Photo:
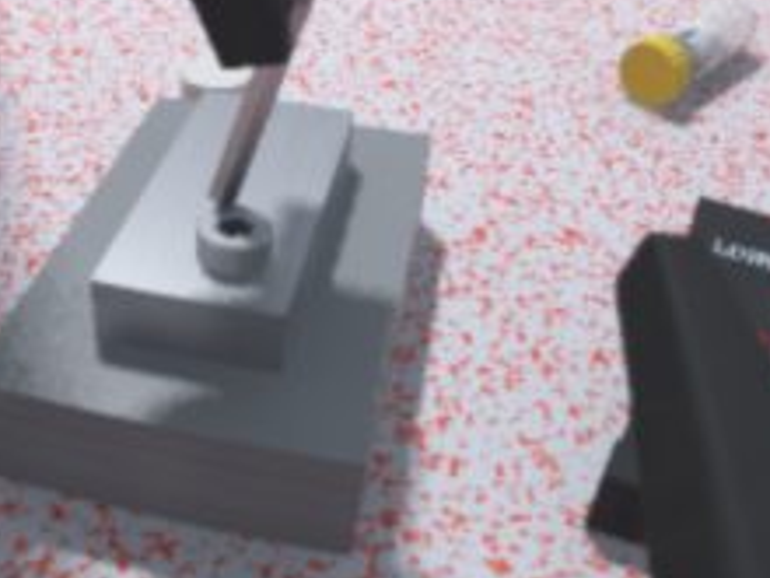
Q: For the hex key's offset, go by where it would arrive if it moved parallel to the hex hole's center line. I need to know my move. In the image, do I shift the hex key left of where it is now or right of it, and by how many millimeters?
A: Right of it, 2.4 mm
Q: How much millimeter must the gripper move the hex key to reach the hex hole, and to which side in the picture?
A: 2.4 mm to the right
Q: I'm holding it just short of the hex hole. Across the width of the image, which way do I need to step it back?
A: To the right.
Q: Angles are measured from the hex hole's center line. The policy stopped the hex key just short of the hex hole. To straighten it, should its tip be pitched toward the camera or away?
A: Its tip should be pitched toward the camera.
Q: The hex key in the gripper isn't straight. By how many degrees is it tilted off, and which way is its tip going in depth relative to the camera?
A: 4°, tip away from the camera
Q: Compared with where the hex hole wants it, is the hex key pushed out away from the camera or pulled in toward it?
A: Pushed out
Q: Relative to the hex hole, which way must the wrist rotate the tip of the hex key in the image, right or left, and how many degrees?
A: Right, 16 degrees
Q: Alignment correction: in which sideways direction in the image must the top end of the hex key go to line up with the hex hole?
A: Left
